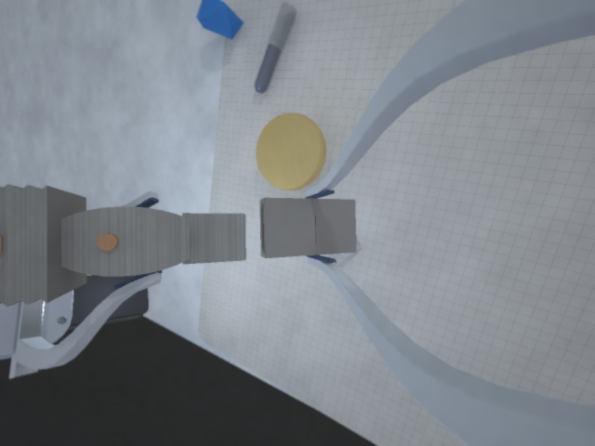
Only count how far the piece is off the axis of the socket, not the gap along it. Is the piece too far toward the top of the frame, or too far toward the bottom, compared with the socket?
Too far toward the bottom
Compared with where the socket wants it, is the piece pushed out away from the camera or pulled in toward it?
Pushed out
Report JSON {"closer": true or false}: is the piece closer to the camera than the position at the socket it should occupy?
{"closer": false}
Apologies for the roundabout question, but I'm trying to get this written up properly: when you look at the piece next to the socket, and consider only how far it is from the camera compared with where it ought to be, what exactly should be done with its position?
Move it closer to the camera
